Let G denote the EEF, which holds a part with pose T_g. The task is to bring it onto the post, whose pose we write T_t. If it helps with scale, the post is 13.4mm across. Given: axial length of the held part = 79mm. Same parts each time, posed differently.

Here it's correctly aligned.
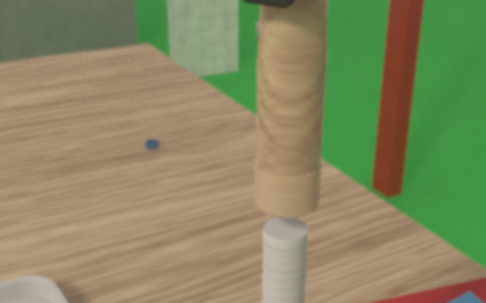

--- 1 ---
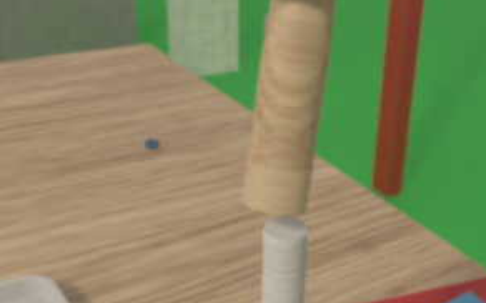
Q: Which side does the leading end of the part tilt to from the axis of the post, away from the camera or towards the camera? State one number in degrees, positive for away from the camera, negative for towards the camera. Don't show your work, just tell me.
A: -12
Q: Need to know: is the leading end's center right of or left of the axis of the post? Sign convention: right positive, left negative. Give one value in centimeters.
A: -0.37
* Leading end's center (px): [274, 205]
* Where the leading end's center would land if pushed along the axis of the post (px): [273, 233]
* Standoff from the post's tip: 0.95 cm

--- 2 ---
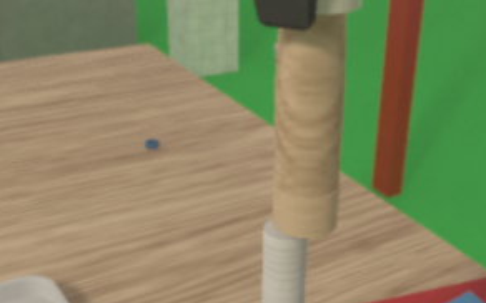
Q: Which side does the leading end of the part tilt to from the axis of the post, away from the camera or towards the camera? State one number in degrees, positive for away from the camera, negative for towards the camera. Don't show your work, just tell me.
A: 0
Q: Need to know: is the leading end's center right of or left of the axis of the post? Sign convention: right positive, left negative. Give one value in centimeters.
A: 0.55
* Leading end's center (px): [304, 222]
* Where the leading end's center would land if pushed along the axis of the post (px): [304, 236]
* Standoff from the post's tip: 0.48 cm
